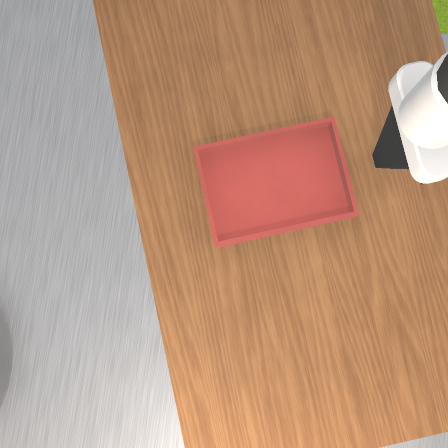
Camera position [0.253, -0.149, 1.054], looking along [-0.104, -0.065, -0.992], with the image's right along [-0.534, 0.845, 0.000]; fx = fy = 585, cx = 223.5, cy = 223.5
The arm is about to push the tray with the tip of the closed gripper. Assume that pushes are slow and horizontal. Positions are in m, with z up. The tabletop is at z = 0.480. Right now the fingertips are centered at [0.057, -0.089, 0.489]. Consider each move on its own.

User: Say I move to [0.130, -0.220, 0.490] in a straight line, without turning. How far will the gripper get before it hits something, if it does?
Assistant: About 0.031 m

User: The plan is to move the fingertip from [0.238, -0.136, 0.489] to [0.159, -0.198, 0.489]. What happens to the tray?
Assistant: It slides, and turns clockwise by about 30° (seen from above).

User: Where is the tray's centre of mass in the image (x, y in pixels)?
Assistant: [274, 183]

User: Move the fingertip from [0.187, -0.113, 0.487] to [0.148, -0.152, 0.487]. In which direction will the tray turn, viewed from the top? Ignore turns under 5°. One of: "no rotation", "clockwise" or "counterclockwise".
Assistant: no rotation

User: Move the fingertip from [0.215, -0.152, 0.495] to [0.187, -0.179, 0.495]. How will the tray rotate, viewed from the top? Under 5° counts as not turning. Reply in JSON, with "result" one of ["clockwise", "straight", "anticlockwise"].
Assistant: {"result": "clockwise"}

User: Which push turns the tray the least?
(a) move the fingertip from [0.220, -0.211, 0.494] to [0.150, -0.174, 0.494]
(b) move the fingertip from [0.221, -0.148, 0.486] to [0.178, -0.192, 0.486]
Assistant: (a)

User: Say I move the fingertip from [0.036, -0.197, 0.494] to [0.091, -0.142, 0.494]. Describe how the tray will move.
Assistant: It slides, and turns clockwise by about 25° (seen from above).

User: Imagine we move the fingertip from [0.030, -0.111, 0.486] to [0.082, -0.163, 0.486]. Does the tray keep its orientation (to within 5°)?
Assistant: No

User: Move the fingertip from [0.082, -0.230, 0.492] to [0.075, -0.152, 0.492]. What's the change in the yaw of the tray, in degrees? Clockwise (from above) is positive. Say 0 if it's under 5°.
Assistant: 19
